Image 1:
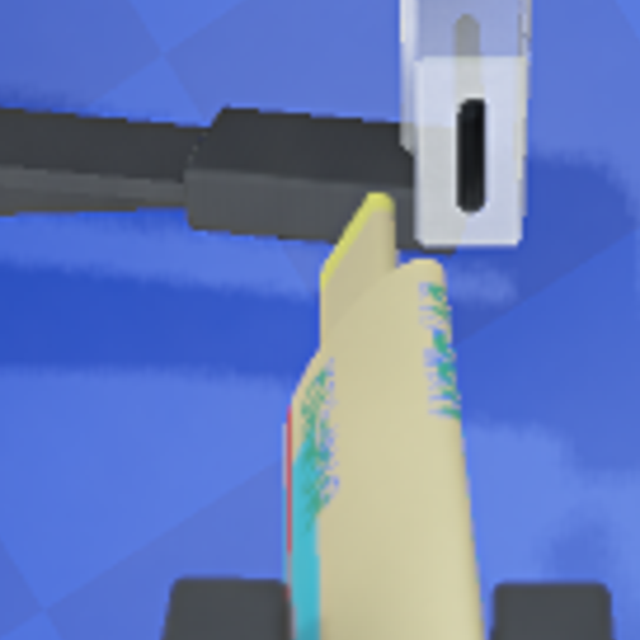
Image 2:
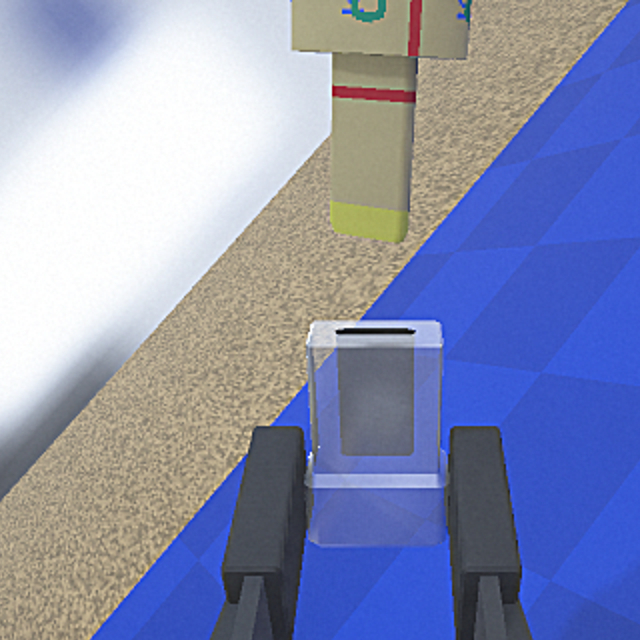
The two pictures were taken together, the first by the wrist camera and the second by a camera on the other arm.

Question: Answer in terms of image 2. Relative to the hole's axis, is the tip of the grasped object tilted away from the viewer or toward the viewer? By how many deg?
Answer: toward, 2°
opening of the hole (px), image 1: (471, 156)
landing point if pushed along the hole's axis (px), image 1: (357, 153)
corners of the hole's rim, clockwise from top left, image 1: (459, 100), (486, 100), (483, 210), (458, 210)
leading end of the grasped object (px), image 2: (368, 236)
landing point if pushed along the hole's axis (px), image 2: (370, 358)
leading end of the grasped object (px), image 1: (354, 235)
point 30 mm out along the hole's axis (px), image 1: (482, 323)
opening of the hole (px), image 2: (375, 331)
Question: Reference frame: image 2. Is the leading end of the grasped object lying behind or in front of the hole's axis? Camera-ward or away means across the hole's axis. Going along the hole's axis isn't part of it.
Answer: in front
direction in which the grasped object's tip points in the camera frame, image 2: [-0.05, 0.89, 0.45]
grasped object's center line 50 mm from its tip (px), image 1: (376, 622)
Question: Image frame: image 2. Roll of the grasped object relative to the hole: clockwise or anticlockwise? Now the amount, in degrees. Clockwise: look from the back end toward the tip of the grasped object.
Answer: clockwise, 31°
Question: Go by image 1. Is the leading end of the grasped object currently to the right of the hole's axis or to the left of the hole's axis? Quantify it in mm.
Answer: left, 10.8 mm
